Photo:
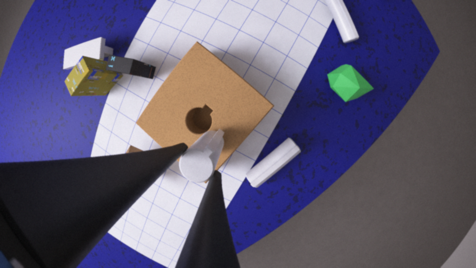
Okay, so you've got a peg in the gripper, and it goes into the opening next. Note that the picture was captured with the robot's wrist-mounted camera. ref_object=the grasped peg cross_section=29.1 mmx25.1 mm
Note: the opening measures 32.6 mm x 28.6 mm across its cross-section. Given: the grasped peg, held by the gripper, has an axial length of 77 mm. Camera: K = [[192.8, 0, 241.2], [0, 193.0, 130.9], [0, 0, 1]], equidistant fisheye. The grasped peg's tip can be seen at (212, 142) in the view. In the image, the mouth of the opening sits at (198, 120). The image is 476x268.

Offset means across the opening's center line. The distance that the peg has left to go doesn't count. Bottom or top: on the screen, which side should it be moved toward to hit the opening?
top

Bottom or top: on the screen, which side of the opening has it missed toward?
bottom
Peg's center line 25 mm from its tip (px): (208, 147)
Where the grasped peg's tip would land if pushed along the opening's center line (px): (212, 141)
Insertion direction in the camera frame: [-0.01, -0.16, 0.99]

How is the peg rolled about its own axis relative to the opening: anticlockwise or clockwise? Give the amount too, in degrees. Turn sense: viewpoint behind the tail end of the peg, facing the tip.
0°
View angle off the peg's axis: 15°
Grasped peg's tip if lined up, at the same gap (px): (198, 121)
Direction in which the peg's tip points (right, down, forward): [-0.01, -0.16, 0.99]

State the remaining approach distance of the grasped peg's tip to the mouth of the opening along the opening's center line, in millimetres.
Unclear when looking along the axis: probably 0 to 10 mm. A side view would settle it.
